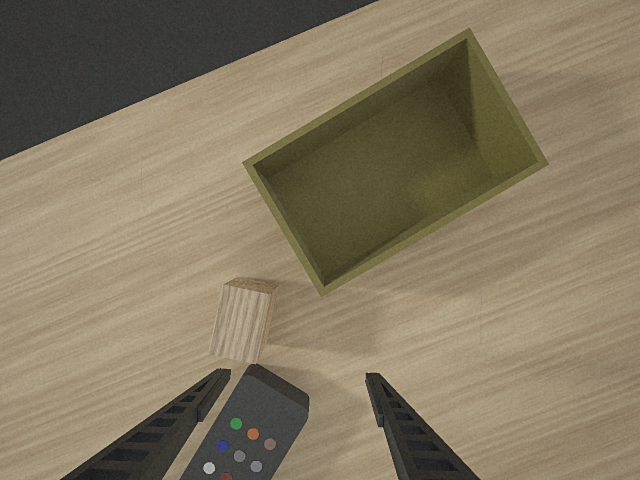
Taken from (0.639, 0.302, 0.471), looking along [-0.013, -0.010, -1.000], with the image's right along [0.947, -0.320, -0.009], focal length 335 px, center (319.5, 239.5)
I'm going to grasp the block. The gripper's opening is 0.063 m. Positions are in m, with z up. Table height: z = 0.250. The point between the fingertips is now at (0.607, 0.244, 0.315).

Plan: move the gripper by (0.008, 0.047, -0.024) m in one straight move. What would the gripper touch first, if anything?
The tray

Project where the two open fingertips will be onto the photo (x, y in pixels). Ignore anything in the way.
(229, 269) and (346, 272)

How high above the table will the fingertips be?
0.041 m

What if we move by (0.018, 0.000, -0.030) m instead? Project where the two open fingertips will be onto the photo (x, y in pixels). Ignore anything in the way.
(276, 341) and (389, 344)

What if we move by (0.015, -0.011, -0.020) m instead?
(274, 369) and (393, 372)

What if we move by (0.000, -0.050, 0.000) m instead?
(264, 472) and (398, 477)
